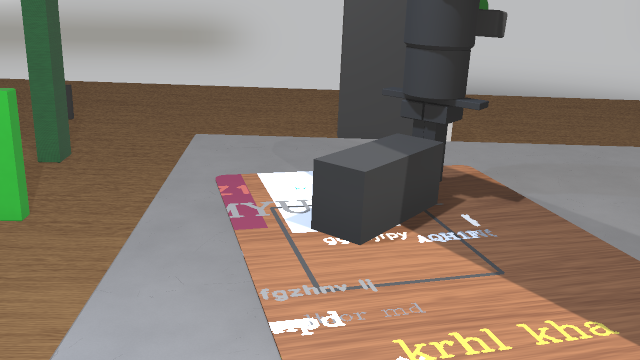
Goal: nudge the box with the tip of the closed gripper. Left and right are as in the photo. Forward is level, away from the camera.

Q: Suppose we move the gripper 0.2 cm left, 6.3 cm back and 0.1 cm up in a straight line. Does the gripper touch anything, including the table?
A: Yes.
